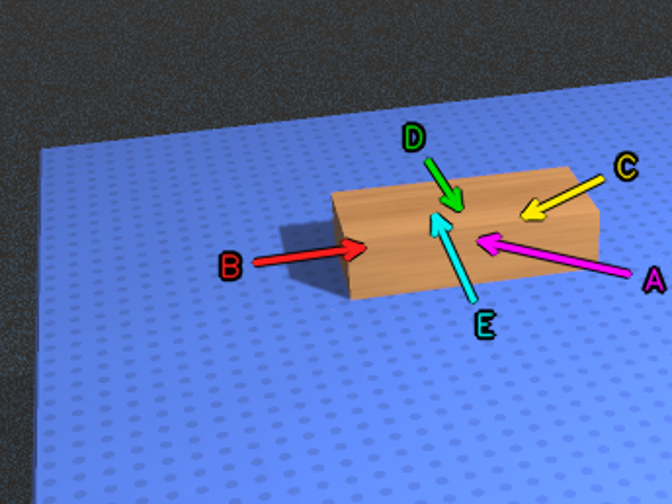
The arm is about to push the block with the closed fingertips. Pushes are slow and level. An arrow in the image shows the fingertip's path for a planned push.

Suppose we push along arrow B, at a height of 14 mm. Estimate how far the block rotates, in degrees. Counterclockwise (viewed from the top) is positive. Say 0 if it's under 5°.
0

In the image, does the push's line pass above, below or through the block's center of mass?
Through it

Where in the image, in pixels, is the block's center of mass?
(464, 230)

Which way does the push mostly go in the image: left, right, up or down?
right

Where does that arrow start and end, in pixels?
From (255, 262) to (361, 247)
